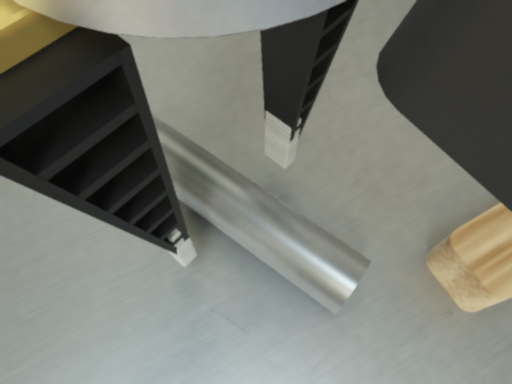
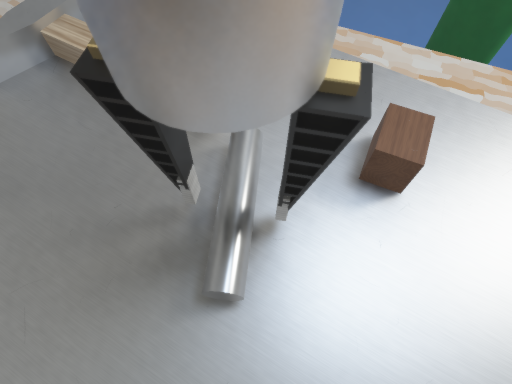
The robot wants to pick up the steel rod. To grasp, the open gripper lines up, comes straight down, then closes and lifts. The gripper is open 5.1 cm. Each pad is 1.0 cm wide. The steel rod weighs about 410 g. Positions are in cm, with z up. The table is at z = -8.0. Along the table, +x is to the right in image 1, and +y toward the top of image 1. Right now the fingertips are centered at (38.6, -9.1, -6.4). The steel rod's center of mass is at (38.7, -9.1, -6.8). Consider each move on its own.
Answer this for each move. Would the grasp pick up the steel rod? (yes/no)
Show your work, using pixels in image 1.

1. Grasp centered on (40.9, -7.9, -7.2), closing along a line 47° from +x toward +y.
Open fingertips: (245, 224) and (321, 148)
Their height above the table: 0.8 cm
Way in: a finger hits the steel rod at (233, 201).
Answer: no

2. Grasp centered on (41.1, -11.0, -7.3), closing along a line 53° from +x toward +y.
Open fingertips: (255, 301) and (327, 206)
Their height above the table: 0.7 cm
Way in: clear.
The fingers overlap it by 1.7 cm from their tips.
Width at the pads: 2.3 cm
Once gripped, the pads press on it head-on.
Weight: about 410 g
Center of mass: (234, 204), 3.1 cm horizontally from the middle of where it's gripped
The pads can hold that.
Answer: yes

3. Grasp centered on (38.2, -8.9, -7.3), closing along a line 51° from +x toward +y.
Open fingertips: (183, 250) and (262, 167)
Their height above the table: 0.7 cm
Way in: clear.
The fingers overlap it by 1.8 cm from their tips.
Width at the pads: 2.4 cm
Once gripped, the pads press on it head-on.
Weight: about 410 g
Center of mass: (234, 204), 0.5 cm horizontally from the middle of where it's gripped
The pads can hold that.
Answer: yes

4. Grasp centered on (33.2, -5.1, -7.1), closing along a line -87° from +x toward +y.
Open fingertips: (126, 89) and (115, 178)
Their height above the table: 0.9 cm
Way in: clear.
The fingers overlap it by 1.3 cm from their tips.
They only catch its edge, so the first finger pushes it aside.
Answer: no

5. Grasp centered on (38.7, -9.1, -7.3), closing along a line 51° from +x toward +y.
Open fingertips: (194, 254) and (271, 170)
Their height above the table: 0.7 cm
Way in: clear.
The fingers overlap it by 1.7 cm from their tips.
Width at the pads: 2.3 cm
Once gripped, the pads press on it head-on.
Weight: about 410 g
Center of mass: (234, 204), 0.0 cm horizontally from the middle of where it's gripped
The pads can hold that.
Answer: yes

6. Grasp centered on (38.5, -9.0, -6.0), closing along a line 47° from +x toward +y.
Open fingertips: (183, 239) and (272, 155)
Their height above the table: 2.0 cm
Way in: clear.
The fingers overlap it by 0.5 cm from their tips.
They meet a corner or a slope.
That's too steep for friction to hold.
Answer: no
